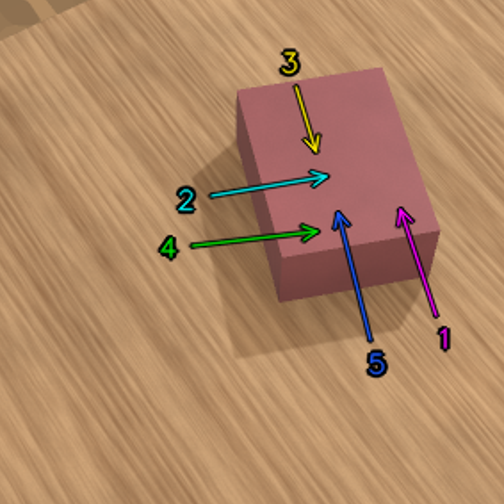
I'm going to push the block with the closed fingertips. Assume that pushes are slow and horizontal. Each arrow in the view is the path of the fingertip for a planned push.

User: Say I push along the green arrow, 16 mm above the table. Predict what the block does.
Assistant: It slides, and turns counterclockwise by about 25° (seen from above).

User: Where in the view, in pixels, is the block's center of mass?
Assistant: (331, 182)

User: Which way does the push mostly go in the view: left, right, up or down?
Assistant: right
